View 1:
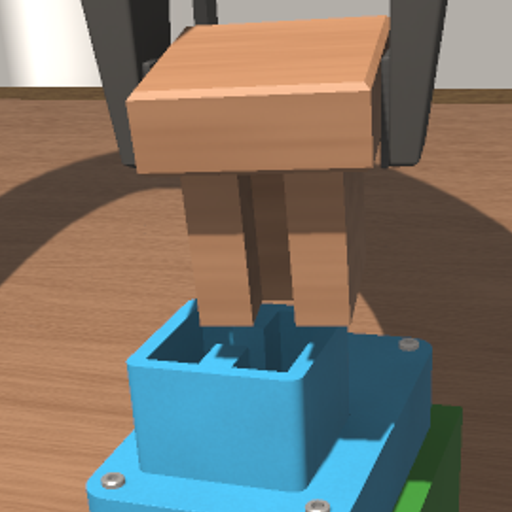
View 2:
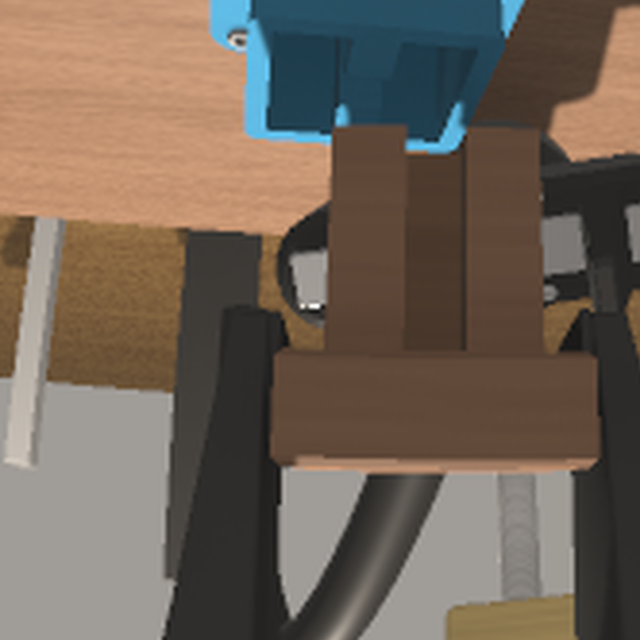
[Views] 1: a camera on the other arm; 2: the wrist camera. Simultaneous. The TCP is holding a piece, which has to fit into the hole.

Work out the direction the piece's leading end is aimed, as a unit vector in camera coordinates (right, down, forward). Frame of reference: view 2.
[0.02, -0.94, 0.33]
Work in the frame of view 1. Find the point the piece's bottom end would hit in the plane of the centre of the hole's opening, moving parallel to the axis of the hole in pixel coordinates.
(288, 341)
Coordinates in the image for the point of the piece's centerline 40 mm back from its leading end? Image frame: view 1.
(267, 67)
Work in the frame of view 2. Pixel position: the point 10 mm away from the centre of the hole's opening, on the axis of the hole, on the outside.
(362, 154)
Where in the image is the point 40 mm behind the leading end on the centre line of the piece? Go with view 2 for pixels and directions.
(428, 452)
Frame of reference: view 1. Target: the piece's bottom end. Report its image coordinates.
(286, 290)
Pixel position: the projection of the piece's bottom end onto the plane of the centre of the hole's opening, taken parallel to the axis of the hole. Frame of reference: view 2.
(430, 99)
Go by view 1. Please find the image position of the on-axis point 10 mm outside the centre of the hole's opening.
(237, 286)
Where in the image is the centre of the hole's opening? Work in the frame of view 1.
(240, 336)
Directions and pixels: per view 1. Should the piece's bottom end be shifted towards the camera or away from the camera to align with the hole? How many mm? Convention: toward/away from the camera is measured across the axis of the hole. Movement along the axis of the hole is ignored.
Away, 3.7 mm
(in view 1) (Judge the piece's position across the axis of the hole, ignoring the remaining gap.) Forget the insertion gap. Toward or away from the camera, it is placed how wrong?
Too much toward the camera
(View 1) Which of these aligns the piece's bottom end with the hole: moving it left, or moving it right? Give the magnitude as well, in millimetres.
Left, 9.0 mm
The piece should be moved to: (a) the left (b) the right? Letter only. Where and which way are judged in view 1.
a
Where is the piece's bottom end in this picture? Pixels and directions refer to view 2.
(431, 161)
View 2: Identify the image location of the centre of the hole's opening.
(364, 92)
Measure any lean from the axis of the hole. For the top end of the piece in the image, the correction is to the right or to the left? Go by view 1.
right
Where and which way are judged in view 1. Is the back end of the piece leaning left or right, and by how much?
Left, 2°
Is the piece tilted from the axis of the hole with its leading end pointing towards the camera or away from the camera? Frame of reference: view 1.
Away
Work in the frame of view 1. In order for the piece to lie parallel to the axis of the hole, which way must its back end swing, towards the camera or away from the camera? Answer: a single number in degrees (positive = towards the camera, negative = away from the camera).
-6
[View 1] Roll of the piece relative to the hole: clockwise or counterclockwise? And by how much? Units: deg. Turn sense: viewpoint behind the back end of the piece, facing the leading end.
Counterclockwise, 8°
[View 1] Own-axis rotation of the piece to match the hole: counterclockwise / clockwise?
Clockwise
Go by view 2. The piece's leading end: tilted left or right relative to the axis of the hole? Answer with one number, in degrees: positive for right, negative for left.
1
